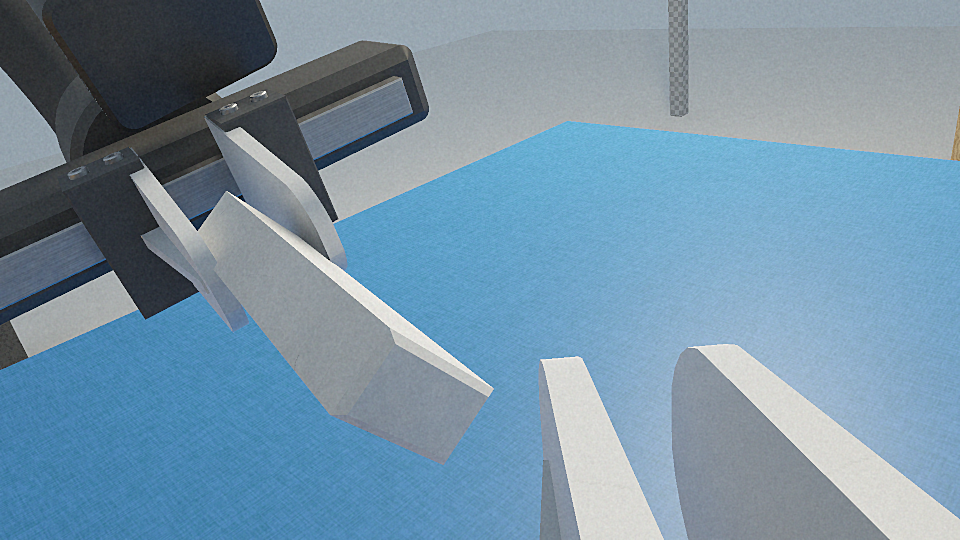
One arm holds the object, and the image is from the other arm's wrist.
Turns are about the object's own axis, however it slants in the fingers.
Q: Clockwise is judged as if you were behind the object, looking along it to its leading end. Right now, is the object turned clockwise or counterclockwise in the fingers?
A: Clockwise
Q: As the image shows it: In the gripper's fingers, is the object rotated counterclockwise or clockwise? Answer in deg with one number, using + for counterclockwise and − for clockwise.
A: +30
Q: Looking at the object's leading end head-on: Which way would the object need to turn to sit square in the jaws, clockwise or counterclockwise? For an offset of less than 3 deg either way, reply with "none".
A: Clockwise
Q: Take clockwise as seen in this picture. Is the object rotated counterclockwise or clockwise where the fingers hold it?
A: Counterclockwise
